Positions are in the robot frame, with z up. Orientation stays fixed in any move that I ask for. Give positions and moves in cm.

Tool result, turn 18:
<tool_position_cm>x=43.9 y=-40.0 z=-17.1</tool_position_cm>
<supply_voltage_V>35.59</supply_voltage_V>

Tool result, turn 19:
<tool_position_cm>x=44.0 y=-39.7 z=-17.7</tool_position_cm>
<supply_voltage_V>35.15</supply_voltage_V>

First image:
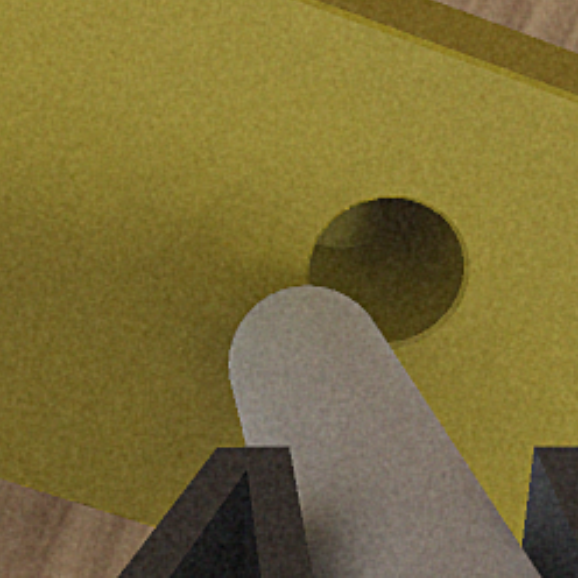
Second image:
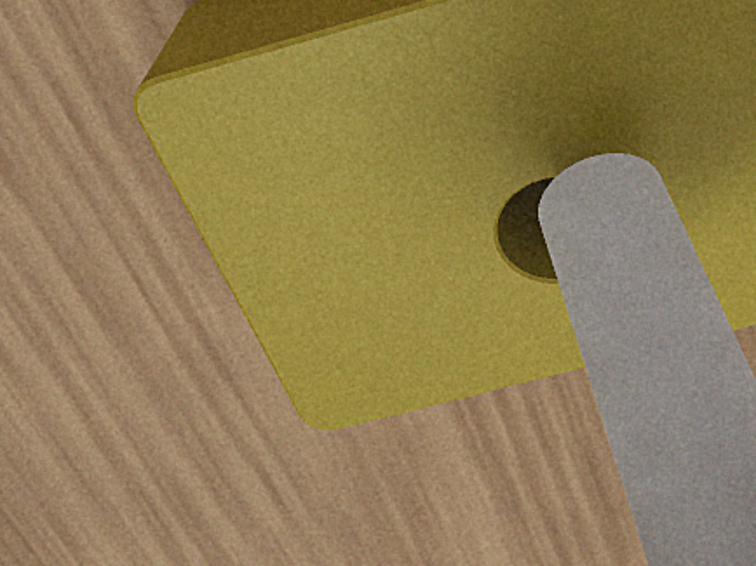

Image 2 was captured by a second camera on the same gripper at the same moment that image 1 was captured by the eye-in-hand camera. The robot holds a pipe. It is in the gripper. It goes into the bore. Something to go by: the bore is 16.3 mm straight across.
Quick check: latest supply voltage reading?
35.15 V
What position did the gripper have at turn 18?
x=43.9 y=-40.0 z=-17.1
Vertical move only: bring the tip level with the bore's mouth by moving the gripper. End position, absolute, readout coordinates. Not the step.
x=44.0 y=-39.7 z=-18.5
